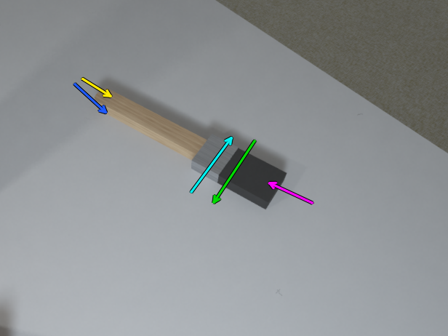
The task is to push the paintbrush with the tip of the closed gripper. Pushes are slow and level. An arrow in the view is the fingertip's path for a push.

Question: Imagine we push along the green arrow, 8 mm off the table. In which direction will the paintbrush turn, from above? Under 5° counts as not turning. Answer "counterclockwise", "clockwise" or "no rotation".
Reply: clockwise
